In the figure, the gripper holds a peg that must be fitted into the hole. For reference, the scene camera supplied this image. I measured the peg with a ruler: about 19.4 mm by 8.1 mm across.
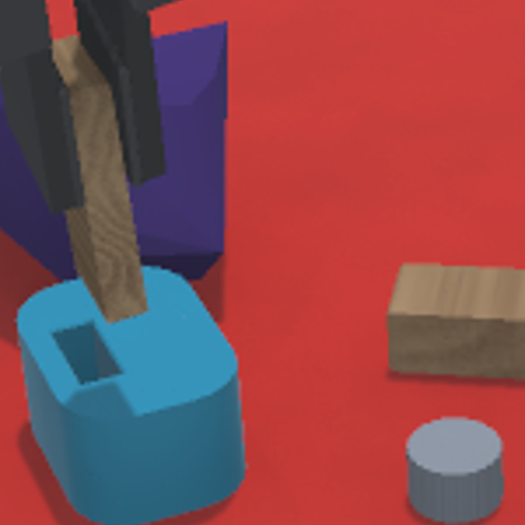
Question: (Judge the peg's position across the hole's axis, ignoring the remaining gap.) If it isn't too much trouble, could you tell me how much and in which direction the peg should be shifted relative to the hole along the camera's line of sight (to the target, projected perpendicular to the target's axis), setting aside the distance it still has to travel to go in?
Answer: 16 mm away from the camera

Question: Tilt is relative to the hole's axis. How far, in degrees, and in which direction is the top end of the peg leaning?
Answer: 3.0° to the left

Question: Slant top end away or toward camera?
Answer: away

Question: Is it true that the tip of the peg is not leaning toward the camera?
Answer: Yes

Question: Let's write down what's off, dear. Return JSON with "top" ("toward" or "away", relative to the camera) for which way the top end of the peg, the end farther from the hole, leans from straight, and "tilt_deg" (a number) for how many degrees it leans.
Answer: {"top": "toward", "tilt_deg": 2.8}

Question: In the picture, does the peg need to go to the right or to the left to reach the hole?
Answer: It needs to go to the left.

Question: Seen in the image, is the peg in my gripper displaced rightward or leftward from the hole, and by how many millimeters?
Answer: Rightward, 6 mm
